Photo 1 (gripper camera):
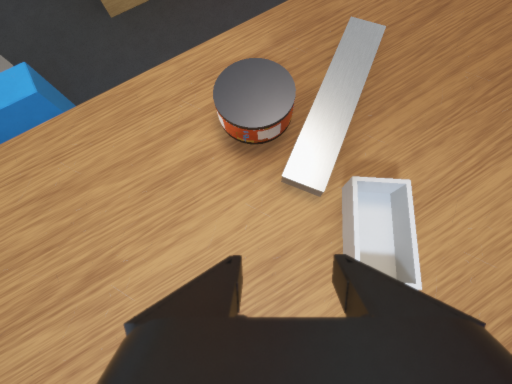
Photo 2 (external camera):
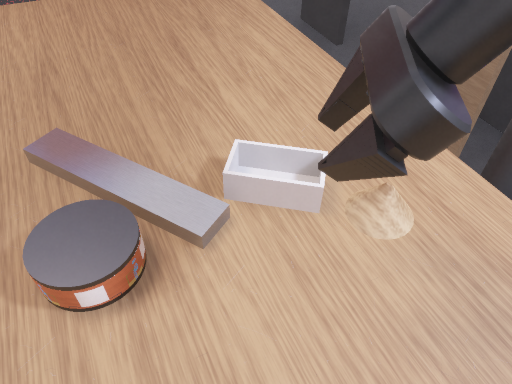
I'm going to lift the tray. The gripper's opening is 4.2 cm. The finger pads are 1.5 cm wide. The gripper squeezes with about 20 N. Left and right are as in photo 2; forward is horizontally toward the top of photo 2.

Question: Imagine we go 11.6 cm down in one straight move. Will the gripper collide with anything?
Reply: No
